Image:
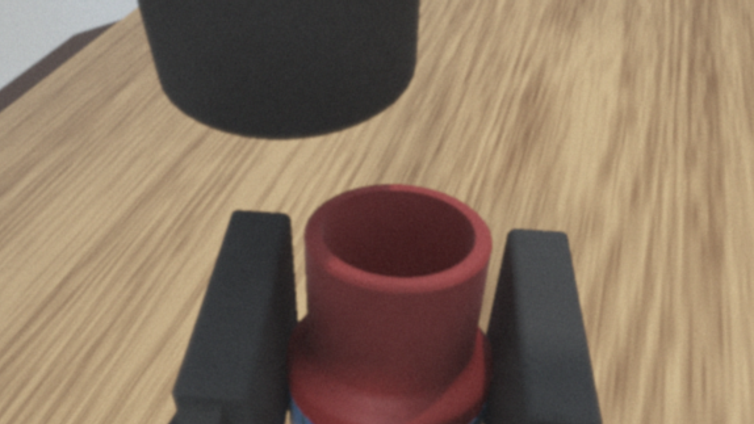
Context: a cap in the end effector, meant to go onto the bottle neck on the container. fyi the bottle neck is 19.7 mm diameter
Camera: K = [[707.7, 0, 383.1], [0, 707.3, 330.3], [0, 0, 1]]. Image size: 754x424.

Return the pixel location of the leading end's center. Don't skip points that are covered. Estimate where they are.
(288, 60)
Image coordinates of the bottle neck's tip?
(398, 230)
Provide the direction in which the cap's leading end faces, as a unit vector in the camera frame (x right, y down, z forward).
[-0.01, 0.60, 0.80]
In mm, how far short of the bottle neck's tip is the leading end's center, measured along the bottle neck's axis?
13 mm
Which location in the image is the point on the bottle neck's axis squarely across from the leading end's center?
(406, 113)
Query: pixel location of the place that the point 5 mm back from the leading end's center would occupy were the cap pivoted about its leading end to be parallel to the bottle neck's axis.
(286, 9)
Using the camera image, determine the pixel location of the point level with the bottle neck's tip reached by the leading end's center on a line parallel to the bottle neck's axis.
(293, 170)
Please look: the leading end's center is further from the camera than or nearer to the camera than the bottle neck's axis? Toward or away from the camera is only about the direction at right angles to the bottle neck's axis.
further
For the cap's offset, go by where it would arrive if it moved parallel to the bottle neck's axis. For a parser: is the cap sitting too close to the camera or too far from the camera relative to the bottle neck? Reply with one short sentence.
It is too far from the camera.
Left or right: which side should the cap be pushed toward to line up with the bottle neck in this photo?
right
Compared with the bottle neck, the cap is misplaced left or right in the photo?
Left
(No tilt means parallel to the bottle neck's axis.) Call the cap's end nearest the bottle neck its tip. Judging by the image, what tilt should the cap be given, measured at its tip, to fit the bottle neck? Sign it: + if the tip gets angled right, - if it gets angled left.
-2.1°
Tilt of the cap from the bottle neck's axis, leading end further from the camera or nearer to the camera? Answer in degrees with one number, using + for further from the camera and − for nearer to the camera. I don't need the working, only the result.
11.3
